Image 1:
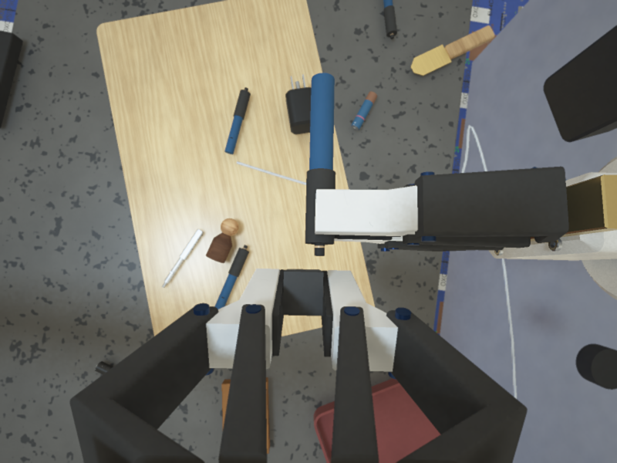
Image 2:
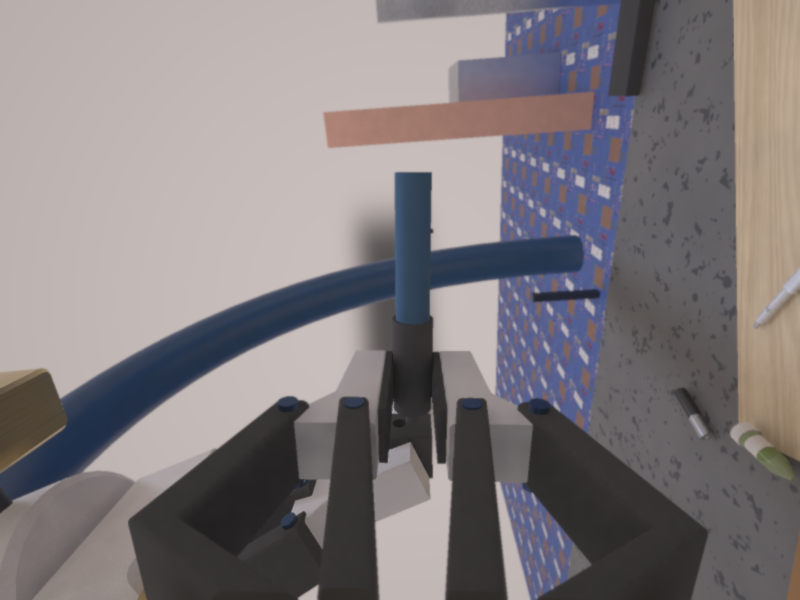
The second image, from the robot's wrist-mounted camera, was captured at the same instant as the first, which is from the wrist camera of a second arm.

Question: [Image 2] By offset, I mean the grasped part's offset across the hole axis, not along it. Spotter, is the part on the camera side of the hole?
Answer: Yes
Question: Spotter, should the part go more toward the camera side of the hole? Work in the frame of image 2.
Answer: No
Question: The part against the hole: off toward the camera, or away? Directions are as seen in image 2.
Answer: toward the camera
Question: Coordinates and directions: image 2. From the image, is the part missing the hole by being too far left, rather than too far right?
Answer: No
